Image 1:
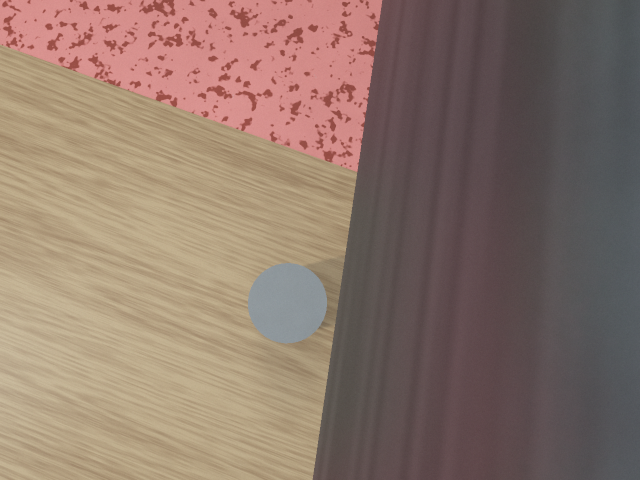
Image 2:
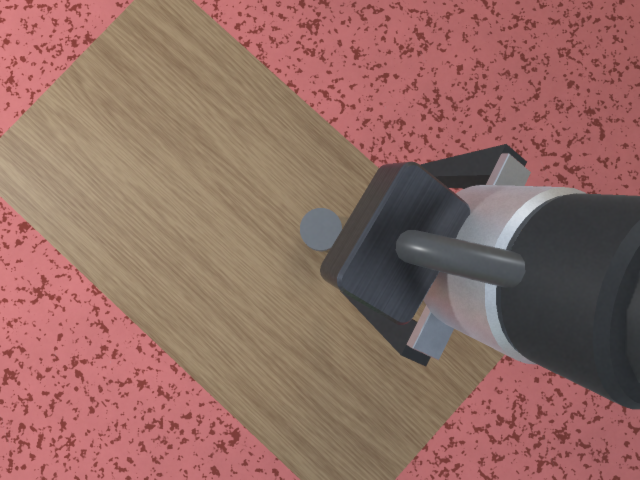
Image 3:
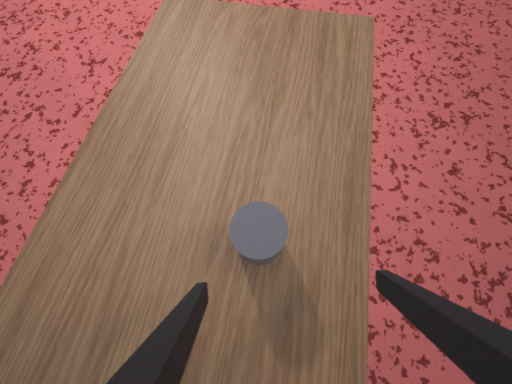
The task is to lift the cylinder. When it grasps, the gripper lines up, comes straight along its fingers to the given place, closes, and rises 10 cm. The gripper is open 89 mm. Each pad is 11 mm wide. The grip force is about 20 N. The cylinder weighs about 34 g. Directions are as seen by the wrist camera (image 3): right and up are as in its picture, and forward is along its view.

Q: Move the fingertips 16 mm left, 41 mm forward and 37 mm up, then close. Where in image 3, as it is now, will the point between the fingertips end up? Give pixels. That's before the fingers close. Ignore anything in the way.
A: [260, 208]

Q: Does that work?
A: Yes
